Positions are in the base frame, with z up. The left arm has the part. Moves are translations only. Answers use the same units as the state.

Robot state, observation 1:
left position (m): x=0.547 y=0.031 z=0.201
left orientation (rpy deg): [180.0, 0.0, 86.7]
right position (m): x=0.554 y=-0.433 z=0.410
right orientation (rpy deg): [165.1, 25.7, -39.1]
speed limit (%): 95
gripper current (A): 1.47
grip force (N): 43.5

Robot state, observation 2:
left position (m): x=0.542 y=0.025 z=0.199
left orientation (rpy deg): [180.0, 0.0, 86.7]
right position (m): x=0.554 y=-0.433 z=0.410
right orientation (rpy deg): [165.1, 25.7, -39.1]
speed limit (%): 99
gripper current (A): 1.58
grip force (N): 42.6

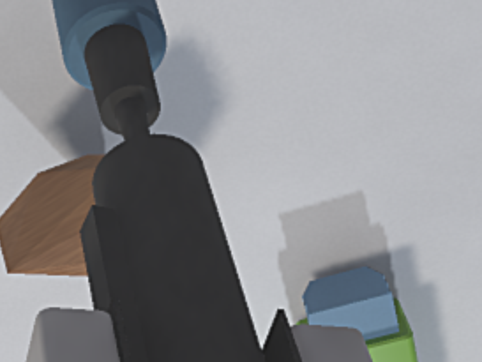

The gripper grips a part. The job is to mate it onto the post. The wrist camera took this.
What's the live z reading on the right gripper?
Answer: 0.410 m
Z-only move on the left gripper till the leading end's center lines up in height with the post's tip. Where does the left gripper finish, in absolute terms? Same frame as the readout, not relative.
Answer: x=0.542 y=0.025 z=0.195
